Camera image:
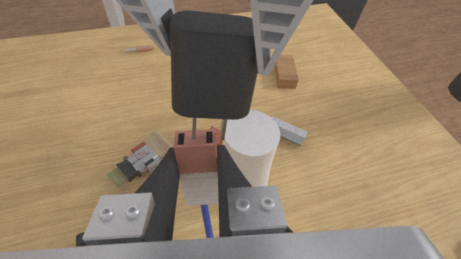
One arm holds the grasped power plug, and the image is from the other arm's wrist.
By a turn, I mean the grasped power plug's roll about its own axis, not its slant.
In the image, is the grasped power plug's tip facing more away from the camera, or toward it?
away
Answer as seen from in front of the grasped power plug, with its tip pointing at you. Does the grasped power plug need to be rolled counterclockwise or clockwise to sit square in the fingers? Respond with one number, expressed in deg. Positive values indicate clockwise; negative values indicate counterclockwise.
-29
